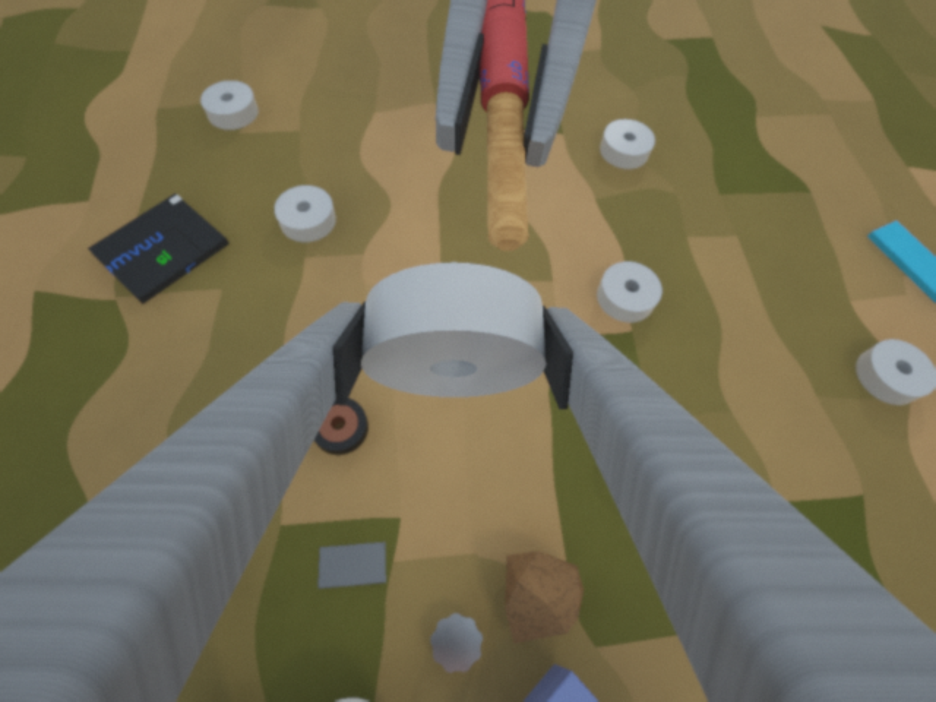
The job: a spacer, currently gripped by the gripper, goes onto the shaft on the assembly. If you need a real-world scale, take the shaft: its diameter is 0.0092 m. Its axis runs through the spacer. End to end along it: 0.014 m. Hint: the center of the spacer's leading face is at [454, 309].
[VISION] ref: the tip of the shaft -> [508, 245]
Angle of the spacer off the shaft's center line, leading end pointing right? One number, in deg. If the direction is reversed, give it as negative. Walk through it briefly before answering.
Leading end at [454, 309]
10 mm back along its center line: [454, 352]
If it were straight, that would be at [453, 353]
The difference has a component of 0.6 px right
At about 4.87 px/mm, that's 0.6 / 4.87 = 0.1 mm
Its rear end leans asin(0.1 / 10) = 1° that way, so its leading end points left
Final answer: -1
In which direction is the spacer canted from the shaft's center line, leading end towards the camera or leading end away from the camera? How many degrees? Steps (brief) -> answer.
If it were straight, the spacer would be seen about 65° from end-on
It's seen about 63° from end-on
Its rear end leans 65 - 63 = 2° towards the camera, so its leading end points away from the camera
Final answer: 2 degrees away
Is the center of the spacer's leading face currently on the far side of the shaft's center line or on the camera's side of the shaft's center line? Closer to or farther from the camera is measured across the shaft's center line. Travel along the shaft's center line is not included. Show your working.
Leading end at [454, 309], shaft at [508, 245]
Gap along the axis ≈ 17.6 mm
Pushed straight on, it lands at [455, 238]
Its miss has a component of 7.6 px towards the camera
Scale that way ≈ 2.42 px/mm
Offset = 7.6 / 2.42 = 3.1 mm
Final answer: camera's side
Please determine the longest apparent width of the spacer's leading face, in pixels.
176
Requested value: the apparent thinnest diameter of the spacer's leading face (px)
82
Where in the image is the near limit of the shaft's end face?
[508, 238]
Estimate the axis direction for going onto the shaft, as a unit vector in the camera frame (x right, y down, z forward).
[0.01, -0.94, 0.35]
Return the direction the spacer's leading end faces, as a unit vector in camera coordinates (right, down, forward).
[0.00, -0.92, 0.39]
